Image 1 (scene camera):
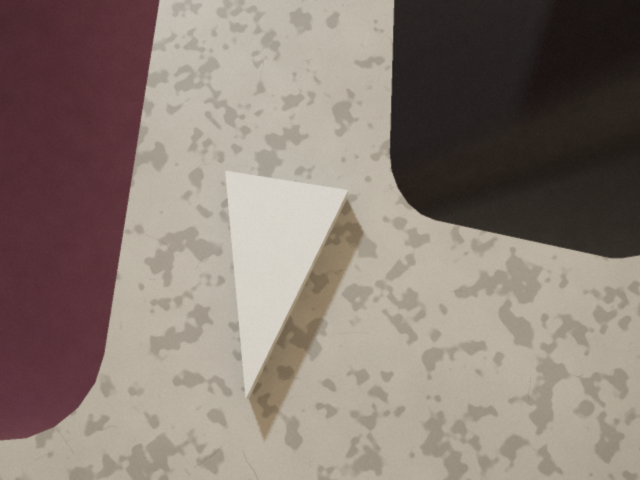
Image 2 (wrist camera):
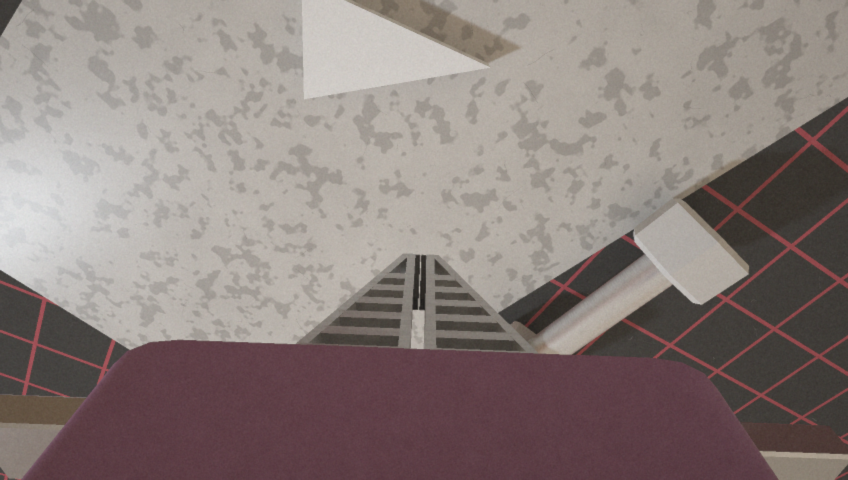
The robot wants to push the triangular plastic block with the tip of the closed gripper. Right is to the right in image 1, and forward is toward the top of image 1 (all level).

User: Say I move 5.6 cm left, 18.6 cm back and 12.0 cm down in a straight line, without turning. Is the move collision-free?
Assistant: Yes.
